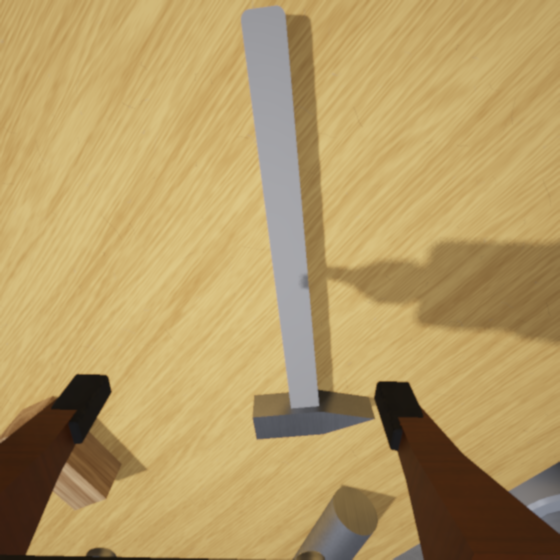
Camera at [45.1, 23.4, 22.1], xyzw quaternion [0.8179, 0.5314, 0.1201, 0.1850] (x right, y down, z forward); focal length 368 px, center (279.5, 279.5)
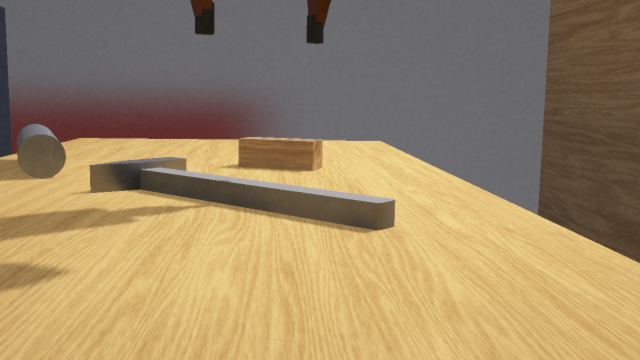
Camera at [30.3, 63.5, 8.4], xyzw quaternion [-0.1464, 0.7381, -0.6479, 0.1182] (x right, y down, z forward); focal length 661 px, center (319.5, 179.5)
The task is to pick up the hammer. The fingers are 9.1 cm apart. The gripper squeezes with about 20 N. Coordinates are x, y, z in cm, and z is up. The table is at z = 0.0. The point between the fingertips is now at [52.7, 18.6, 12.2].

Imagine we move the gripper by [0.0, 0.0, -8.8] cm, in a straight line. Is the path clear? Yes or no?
Yes

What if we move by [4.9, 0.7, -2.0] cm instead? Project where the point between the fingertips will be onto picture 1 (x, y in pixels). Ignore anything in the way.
[311, 427]

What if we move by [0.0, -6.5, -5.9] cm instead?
[142, 347]

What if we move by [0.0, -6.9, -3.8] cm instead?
[118, 377]

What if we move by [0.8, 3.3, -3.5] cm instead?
[328, 317]

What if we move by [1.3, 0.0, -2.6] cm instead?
[262, 365]

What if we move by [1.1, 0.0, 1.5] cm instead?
[254, 442]

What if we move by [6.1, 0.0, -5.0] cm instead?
[303, 403]
